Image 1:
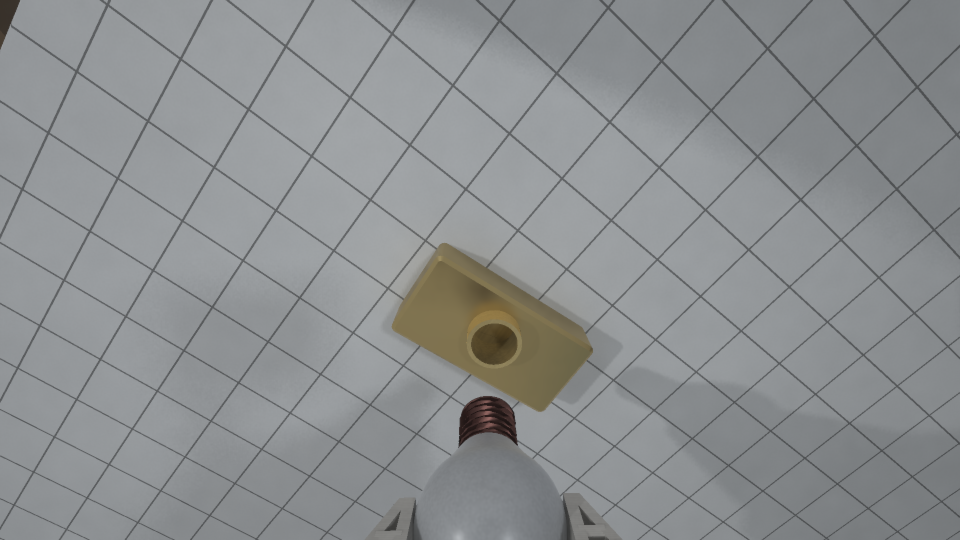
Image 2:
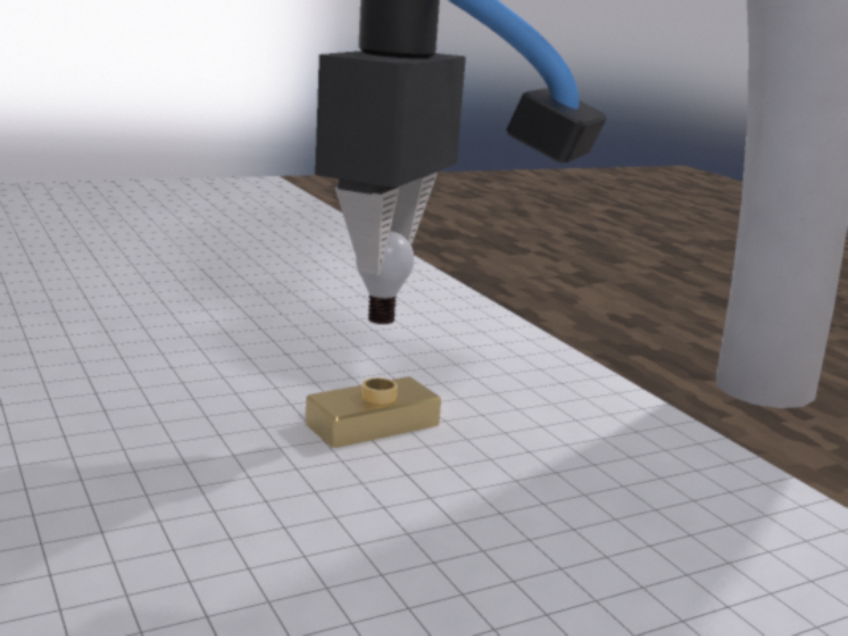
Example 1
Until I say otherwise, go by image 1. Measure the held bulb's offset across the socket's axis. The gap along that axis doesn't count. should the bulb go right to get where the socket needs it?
yes
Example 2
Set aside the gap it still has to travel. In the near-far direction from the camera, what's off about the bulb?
It's too far from the camera.
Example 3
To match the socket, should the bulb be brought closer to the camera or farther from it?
Closer
